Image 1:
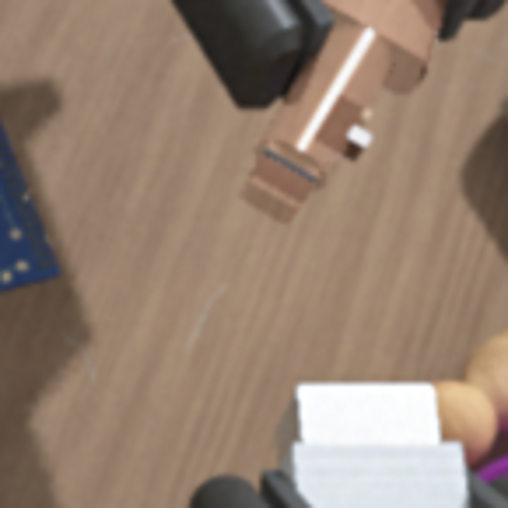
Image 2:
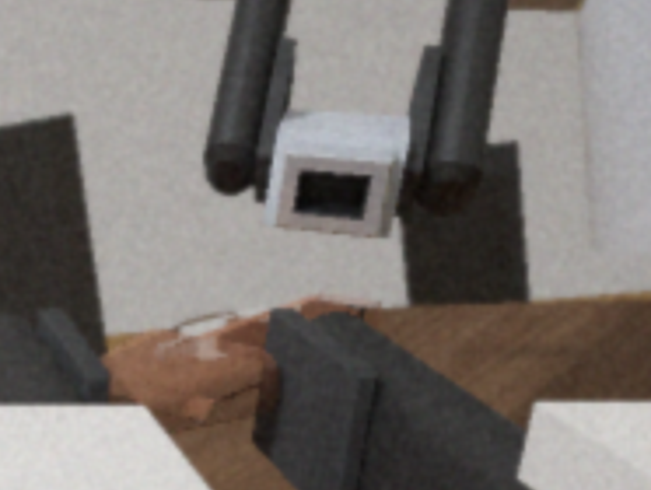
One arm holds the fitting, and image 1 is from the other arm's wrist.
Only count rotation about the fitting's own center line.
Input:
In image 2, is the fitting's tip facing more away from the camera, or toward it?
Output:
Away
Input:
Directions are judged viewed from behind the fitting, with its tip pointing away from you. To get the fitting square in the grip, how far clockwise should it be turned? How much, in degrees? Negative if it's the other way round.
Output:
10
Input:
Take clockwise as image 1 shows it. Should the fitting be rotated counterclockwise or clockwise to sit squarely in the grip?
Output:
Counterclockwise
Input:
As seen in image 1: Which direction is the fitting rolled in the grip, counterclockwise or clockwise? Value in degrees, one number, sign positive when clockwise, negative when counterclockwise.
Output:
10
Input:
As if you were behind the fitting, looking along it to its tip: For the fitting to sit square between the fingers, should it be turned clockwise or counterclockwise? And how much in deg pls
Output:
Clockwise, 10 deg
